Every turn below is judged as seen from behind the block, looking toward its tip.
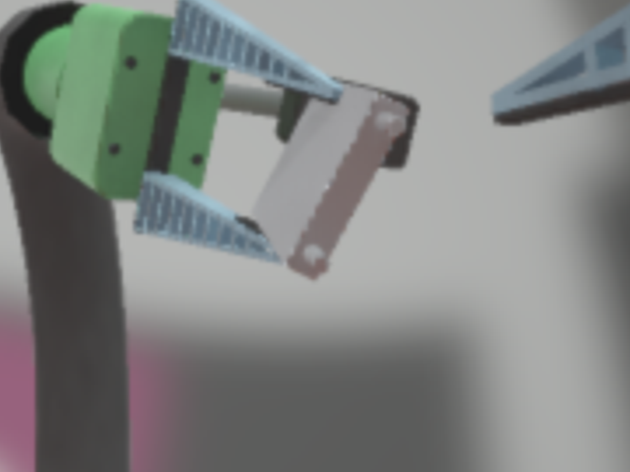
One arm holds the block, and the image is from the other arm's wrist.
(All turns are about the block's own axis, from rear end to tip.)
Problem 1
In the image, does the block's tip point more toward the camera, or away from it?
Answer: Toward
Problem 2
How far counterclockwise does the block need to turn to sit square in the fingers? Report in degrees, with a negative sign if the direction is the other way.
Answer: -16
